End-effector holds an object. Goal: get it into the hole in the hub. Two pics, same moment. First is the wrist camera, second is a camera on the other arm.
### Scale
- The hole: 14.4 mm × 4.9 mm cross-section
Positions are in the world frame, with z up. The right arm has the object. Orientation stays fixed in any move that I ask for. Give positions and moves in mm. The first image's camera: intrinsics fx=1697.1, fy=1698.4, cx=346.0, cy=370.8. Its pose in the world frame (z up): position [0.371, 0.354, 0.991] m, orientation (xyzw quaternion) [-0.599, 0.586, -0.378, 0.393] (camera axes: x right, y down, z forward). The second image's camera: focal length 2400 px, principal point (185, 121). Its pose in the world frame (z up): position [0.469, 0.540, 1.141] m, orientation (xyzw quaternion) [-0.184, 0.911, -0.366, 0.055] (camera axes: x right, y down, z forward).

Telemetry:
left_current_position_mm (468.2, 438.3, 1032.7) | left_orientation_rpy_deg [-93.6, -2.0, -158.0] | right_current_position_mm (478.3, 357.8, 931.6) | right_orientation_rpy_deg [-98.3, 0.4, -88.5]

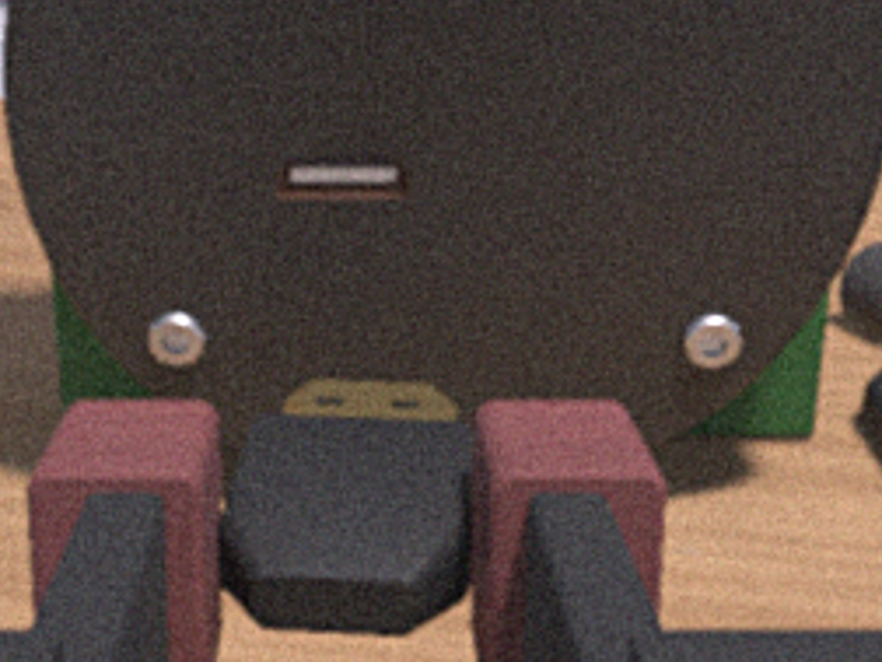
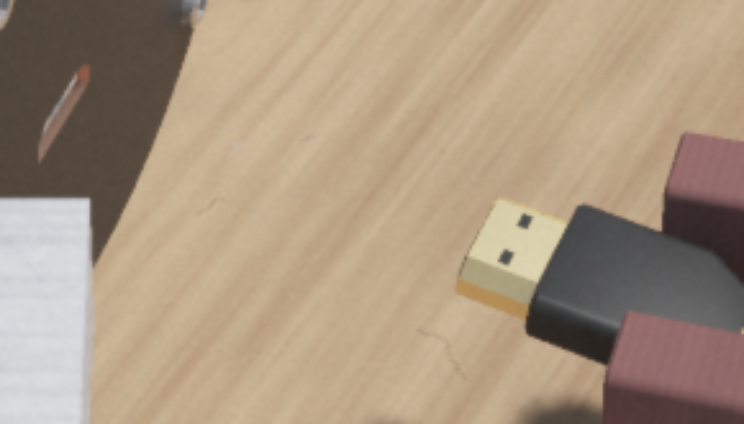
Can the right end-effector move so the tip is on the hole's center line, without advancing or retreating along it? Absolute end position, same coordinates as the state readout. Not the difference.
(478.3, 361.5, 935.5)

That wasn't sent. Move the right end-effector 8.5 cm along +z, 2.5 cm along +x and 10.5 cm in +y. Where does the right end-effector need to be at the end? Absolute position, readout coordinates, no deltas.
(503.3, 462.8, 1016.6)
